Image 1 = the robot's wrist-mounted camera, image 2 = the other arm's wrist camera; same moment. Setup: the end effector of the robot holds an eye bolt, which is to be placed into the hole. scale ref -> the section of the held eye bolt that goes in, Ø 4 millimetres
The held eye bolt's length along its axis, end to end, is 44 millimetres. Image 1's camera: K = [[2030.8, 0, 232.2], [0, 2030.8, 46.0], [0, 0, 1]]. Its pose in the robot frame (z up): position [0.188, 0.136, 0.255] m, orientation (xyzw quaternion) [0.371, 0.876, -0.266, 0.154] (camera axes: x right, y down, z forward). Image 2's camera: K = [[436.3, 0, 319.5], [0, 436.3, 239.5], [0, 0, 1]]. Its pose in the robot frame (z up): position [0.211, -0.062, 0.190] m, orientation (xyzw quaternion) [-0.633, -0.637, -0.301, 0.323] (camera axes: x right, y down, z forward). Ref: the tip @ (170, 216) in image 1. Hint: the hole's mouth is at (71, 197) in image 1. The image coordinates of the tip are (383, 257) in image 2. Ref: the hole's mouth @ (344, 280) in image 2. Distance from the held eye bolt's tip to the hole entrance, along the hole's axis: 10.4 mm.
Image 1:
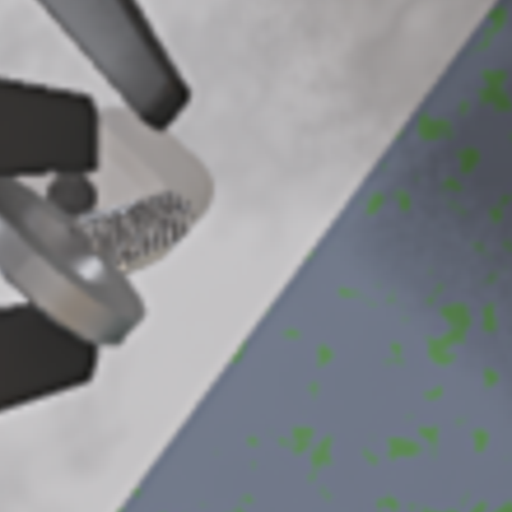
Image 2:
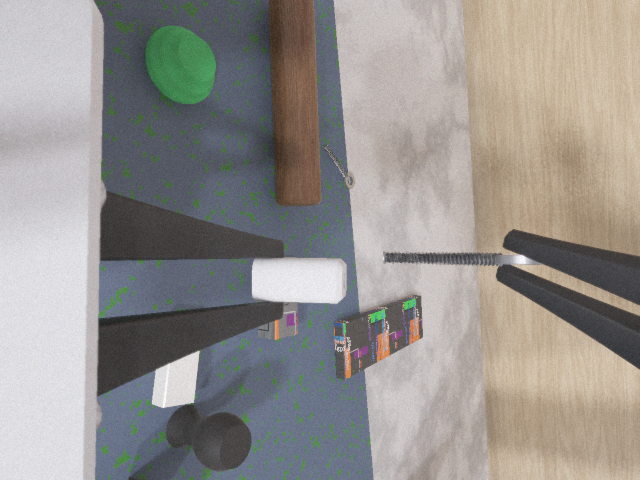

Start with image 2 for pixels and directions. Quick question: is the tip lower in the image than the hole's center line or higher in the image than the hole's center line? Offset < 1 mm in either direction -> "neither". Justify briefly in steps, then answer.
Tip at (383, 257), hole at (344, 280)
Gap along the axis ≈ 10.4 mm
Pushed straight in, it lands at (347, 257)
Its miss has a component of 23.4 px toward the top of the picture
Scale that way ≈ 3.49 px/mm
Offset = 23.4 / 3.49 = 6.7 mm
Answer: Higher

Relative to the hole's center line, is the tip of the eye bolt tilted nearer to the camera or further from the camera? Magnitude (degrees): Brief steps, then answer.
If it were straight, the eye bolt would be seen about 89° from end-on
It's seen about 89° from end-on
Its back end leans 89 - 89 = 0°
Answer: 0 degrees

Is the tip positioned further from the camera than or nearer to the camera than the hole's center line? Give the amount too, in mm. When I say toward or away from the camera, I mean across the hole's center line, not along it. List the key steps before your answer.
Image 2: tip at (383, 257), hole at (344, 280)
Image 1: tip at (170, 216), hole at (71, 197)
Let g be the gap along the axis, d the offset away from image 2's camera, and s the offset downward in image 2
s ≈ -6.7 mm
In image 2 it looks 11.2 mm out along the axis: 0.99 g + 0.11 d = 11.2
In image 1 it looks 3.2 mm across the axis (down is positive): 0.85 d + 0.52 s = 3.2
Solving: g = 10.4 mm, d = 7.9 mm
Answer: Further, 7.9 mm
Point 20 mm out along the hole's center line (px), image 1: (6, 212)
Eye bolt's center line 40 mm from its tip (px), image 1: (38, 261)
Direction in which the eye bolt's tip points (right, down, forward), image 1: [0.16, 0.02, 0.99]
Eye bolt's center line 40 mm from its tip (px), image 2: (528, 259)
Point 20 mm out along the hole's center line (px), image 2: (418, 282)
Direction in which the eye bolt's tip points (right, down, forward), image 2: [-0.99, -0.01, 0.17]
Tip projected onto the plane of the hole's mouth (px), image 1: (194, 208)
